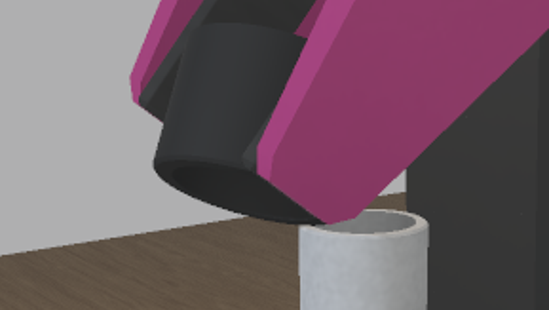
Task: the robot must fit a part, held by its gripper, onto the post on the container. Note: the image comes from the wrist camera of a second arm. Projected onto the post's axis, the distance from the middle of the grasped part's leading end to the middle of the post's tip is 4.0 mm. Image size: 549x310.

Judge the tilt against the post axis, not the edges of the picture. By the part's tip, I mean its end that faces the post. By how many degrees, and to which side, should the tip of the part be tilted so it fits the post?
15° to the right

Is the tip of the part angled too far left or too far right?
Too far left

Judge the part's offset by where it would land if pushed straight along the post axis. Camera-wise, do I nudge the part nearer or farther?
farther

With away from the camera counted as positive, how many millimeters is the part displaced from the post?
-7.1 mm

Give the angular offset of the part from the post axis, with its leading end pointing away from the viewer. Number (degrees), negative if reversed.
-26

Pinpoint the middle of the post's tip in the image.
x=363, y=221

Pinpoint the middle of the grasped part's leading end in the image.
x=245, y=194

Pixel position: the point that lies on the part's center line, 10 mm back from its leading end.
x=276, y=81

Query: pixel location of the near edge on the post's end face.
x=366, y=236

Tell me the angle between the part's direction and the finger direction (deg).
22

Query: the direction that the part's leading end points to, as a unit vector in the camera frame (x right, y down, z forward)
[-0.25, 0.96, -0.12]

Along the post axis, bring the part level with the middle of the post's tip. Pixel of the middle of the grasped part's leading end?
x=247, y=241
